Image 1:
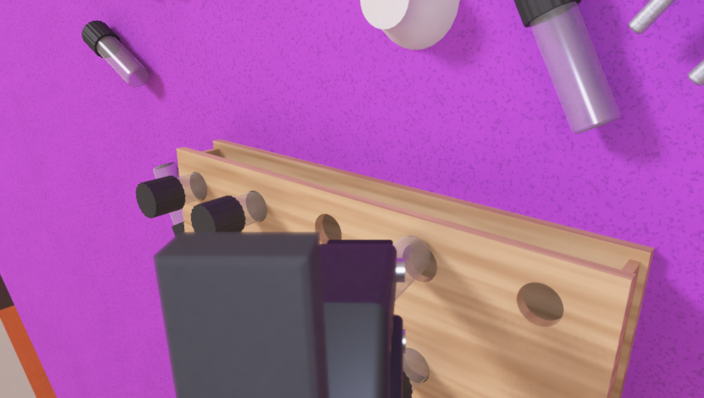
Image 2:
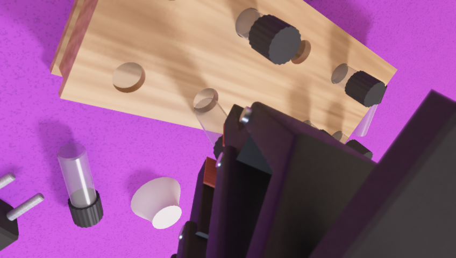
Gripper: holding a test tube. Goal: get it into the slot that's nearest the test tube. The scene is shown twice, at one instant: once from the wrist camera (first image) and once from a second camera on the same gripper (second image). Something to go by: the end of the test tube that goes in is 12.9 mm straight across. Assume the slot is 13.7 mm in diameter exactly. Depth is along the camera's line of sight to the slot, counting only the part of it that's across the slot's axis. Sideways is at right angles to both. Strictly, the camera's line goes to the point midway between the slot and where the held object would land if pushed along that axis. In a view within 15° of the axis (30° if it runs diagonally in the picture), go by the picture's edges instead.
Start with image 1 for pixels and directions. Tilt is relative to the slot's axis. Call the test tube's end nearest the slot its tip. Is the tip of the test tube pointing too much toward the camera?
No

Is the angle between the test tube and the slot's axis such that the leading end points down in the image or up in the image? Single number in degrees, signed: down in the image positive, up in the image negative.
-7
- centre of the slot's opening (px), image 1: (419, 262)
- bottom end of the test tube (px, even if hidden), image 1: (413, 252)
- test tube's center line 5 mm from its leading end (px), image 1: (407, 258)
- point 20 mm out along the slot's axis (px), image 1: (383, 284)
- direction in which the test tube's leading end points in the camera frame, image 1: [0.48, -0.28, 0.83]
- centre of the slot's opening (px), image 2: (206, 100)
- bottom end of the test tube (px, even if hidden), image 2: (206, 108)
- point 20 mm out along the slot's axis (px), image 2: (226, 122)
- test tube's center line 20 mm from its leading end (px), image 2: (220, 129)
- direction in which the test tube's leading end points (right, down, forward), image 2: [-0.36, -0.51, 0.78]
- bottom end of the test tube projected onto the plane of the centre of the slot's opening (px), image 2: (205, 107)
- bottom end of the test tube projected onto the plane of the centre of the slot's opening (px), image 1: (415, 251)

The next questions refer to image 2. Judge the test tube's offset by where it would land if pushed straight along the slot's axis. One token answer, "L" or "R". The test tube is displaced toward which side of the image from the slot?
L
